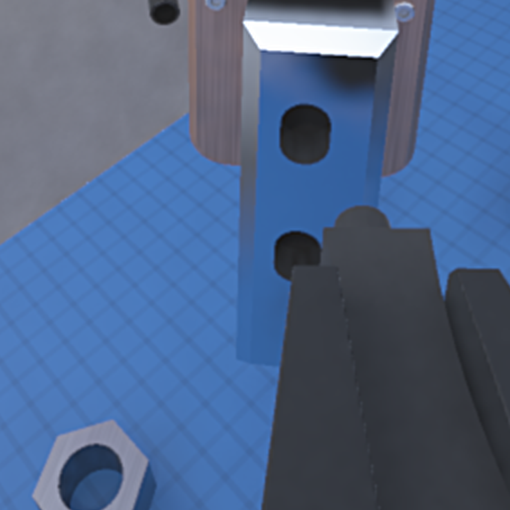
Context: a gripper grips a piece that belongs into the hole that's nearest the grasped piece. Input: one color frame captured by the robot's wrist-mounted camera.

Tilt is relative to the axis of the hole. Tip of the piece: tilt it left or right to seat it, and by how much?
Right by 7°
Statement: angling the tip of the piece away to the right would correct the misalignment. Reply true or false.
true
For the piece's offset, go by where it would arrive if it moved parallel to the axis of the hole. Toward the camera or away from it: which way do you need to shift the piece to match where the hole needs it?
Toward
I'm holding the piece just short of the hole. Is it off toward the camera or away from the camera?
It's off away from the camera.
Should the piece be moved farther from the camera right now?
No
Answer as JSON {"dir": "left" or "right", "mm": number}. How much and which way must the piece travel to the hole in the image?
{"dir": "left", "mm": 5.6}
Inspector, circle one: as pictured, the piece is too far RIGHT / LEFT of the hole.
Right
